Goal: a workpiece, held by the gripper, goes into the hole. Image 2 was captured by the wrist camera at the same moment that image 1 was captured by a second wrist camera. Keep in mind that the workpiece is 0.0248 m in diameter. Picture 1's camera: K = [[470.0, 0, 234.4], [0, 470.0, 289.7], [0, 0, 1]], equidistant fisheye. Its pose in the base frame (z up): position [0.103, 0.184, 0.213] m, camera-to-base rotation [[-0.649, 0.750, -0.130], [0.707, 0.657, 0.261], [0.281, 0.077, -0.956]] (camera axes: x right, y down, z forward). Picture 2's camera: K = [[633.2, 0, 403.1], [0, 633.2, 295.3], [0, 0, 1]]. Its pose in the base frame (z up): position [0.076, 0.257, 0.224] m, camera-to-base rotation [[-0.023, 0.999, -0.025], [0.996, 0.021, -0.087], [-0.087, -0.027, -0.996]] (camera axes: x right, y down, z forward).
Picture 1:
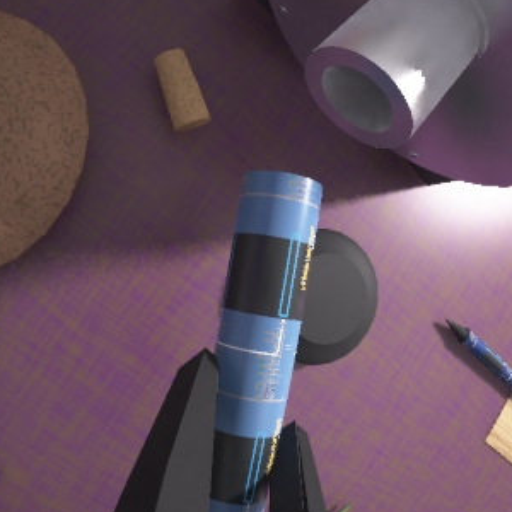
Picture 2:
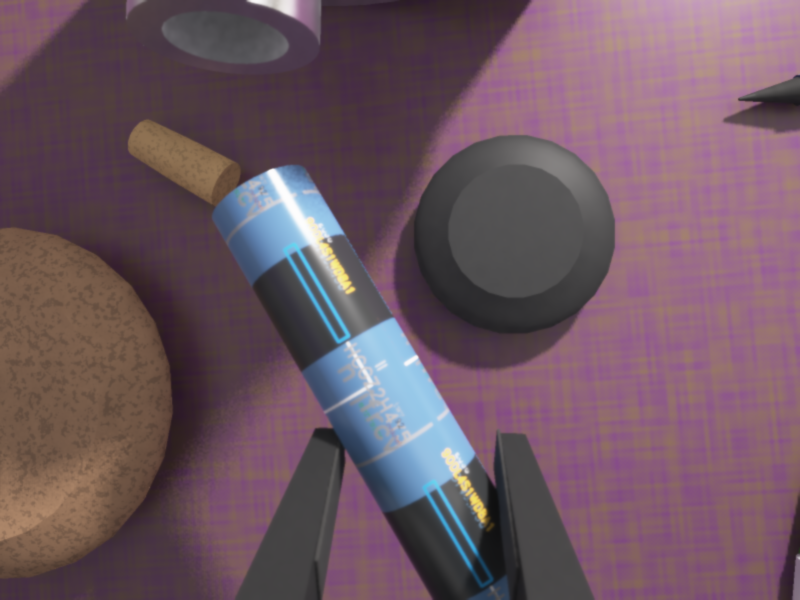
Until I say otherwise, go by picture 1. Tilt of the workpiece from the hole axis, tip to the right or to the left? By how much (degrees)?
32° left
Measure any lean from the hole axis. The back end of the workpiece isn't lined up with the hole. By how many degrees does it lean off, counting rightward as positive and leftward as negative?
+32°
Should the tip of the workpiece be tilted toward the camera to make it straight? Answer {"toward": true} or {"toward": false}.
{"toward": false}
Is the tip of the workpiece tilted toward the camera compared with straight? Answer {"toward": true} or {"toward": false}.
{"toward": true}
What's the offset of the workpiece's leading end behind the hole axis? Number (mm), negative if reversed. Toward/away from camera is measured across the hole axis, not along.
16
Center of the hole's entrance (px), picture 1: (356, 99)
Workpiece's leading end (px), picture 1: (283, 181)
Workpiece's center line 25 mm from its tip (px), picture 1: (270, 261)
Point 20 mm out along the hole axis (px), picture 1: (318, 141)
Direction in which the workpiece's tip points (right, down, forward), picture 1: [0.17, -0.99, -0.02]
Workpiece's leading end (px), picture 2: (260, 195)
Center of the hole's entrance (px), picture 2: (226, 39)
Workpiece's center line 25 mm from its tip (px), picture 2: (313, 285)
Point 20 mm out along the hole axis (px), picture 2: (224, 132)
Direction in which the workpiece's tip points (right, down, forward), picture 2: [-0.51, -0.85, 0.08]
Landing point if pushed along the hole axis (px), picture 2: (263, 67)
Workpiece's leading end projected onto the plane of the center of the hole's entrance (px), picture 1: (339, 119)
